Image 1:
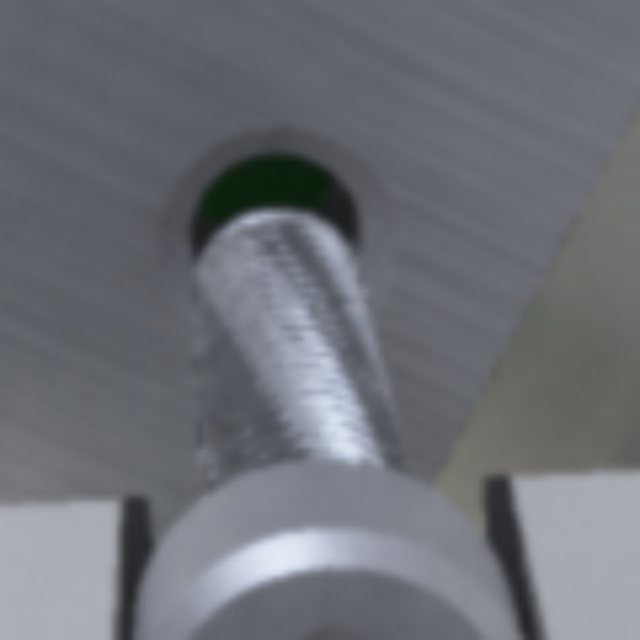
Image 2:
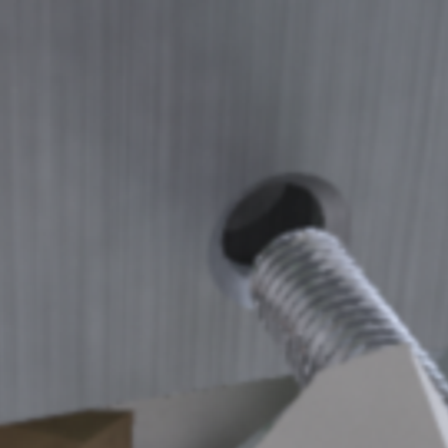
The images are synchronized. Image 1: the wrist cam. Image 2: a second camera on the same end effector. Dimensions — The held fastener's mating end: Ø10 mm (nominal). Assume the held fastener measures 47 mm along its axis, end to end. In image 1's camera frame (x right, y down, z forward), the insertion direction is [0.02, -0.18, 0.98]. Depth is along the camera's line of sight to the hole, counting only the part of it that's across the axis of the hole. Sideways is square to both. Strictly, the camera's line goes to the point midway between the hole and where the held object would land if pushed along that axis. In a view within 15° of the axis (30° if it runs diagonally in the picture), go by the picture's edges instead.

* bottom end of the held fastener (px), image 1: (277, 289)
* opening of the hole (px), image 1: (278, 245)
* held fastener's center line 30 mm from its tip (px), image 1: (309, 525)
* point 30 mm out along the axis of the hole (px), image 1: (324, 437)
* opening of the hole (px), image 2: (281, 242)
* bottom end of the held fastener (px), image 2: (298, 275)
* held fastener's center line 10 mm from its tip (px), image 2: (338, 335)
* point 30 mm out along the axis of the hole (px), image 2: (423, 432)
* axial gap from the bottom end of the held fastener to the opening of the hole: 6.3 mm
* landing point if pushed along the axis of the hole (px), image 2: (273, 241)
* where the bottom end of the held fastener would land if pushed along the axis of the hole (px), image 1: (269, 255)
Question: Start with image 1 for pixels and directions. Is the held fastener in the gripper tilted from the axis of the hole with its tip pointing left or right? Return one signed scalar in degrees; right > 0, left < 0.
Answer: 2
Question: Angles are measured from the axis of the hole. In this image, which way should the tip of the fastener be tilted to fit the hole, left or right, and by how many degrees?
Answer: Left, 2 degrees
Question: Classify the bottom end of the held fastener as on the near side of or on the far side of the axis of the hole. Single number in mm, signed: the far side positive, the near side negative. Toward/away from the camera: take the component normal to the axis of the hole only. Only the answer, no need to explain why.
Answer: 0.5
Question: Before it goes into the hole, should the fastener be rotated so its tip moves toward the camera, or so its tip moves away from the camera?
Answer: It should be rotated so its tip moves away from the camera.
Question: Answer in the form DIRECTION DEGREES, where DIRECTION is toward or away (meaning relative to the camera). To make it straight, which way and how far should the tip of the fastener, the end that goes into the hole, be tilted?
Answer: away 2
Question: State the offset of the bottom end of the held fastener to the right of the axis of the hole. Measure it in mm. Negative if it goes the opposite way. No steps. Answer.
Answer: -0.6
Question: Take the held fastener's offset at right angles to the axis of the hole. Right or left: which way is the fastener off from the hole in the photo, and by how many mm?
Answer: Left, 0.6 mm
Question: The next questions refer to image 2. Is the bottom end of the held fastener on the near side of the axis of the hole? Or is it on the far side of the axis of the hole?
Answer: near side
